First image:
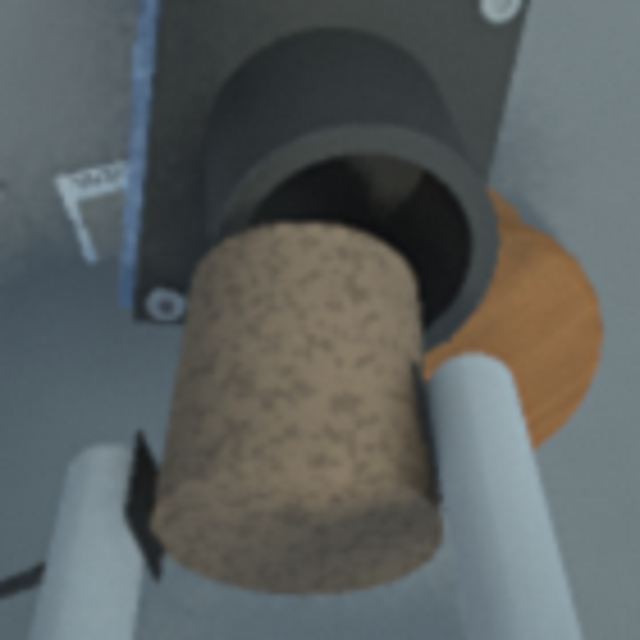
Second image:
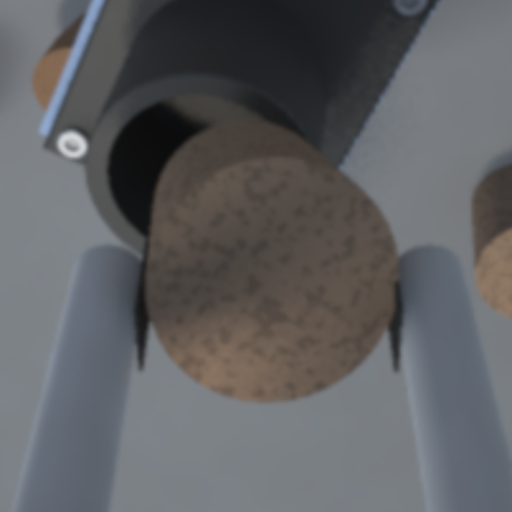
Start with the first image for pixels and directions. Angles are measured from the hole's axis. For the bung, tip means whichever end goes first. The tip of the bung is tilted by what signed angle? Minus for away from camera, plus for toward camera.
+19°
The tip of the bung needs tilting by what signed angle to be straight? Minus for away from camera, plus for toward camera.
-19°
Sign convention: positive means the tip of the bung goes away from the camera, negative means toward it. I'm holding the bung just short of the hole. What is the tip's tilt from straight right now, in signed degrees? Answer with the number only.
-19
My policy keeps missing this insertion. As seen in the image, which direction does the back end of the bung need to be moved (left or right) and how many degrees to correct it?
Right, 10 degrees
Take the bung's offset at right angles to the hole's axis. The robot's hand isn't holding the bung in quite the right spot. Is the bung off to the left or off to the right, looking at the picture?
It's off to the left.
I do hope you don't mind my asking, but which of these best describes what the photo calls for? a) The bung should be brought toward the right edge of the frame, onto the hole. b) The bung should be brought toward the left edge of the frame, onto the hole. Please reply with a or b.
a
